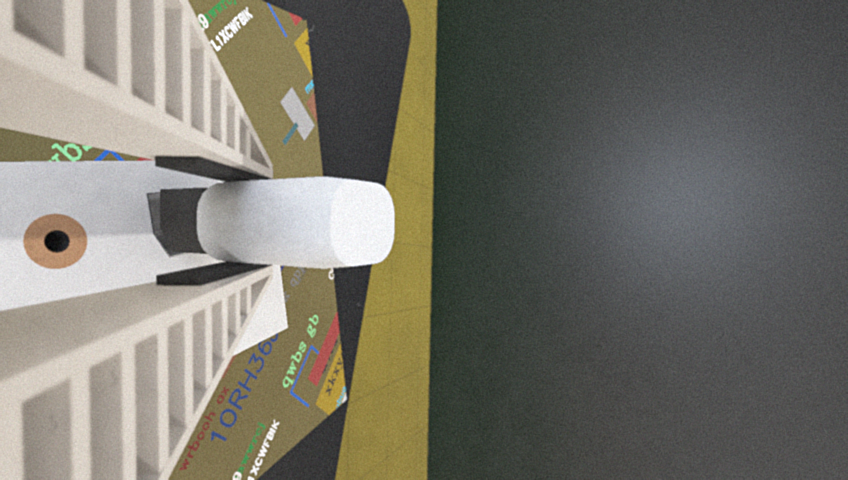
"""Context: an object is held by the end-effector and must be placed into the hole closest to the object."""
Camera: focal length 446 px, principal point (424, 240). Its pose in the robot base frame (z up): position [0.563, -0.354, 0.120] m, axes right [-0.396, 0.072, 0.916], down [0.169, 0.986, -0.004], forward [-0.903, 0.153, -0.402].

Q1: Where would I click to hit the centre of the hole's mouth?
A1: (189, 221)

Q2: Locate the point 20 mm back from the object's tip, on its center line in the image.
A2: (260, 222)

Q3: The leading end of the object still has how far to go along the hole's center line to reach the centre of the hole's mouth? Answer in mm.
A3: 2.6 mm

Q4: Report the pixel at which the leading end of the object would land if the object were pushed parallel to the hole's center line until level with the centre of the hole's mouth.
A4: (188, 221)

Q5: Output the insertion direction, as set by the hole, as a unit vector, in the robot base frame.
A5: [0.00, 0.00, -1.00]

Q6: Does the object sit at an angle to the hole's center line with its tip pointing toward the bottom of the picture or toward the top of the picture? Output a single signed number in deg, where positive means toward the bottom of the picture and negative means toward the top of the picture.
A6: -1

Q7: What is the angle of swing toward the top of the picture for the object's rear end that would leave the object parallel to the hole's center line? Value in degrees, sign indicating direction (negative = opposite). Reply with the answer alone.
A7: +1

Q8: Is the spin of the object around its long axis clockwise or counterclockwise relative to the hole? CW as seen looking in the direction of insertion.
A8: Clockwise

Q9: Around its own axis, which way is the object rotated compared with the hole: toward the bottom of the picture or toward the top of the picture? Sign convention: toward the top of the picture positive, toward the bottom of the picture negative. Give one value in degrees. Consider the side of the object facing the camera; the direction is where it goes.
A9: +8

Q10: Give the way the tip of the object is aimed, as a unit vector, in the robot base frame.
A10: [-0.09, -0.02, -1.00]

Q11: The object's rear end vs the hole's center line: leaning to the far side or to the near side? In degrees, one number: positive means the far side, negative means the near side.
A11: -5

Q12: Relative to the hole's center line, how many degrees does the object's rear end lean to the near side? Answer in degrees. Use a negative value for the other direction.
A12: +5

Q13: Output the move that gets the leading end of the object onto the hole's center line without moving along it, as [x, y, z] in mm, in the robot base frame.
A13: [-0.2, 0.0, 0.0]
